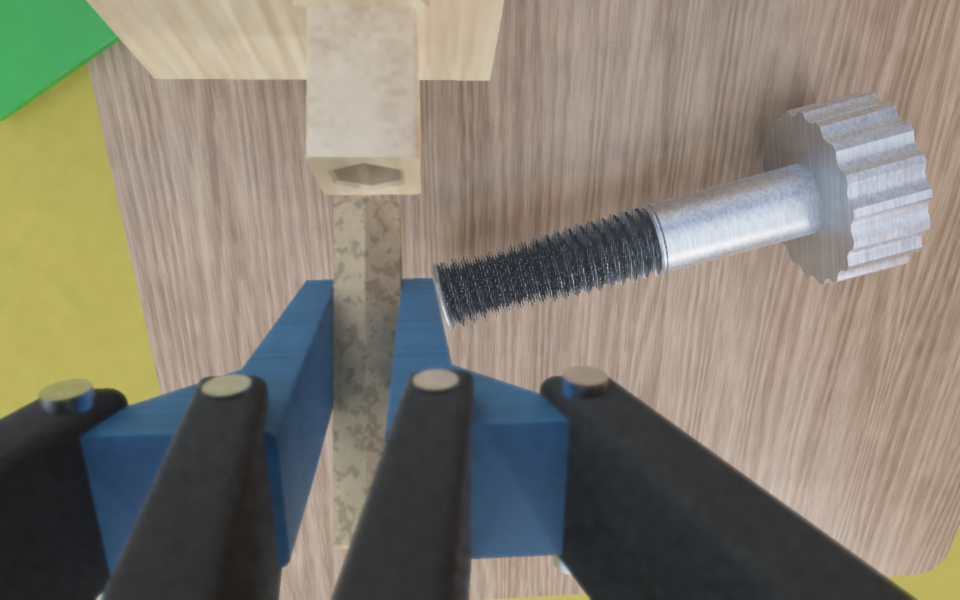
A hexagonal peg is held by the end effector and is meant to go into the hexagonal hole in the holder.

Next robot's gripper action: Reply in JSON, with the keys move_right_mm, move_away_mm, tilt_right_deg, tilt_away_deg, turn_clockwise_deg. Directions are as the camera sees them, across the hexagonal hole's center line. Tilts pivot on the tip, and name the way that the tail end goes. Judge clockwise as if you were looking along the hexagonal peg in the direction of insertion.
{"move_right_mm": 0.0, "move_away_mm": 0.0, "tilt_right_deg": 0, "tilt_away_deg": 0, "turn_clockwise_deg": 0}

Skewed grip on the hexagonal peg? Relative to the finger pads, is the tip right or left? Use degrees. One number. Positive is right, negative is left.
0

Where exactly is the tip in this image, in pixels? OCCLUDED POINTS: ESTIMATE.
(368, 206)

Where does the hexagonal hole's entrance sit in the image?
(368, 177)

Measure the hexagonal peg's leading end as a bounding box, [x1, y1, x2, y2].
[338, 197, 396, 214]

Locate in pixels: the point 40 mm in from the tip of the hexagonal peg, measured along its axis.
(369, 461)

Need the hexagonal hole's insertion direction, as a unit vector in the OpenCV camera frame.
[-0.03, -0.99, 0.14]

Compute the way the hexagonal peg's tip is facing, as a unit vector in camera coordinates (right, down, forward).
[-0.03, -0.99, 0.14]

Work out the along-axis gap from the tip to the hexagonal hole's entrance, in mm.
4.8 mm

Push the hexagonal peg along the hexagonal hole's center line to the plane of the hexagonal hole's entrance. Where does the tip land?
(368, 177)
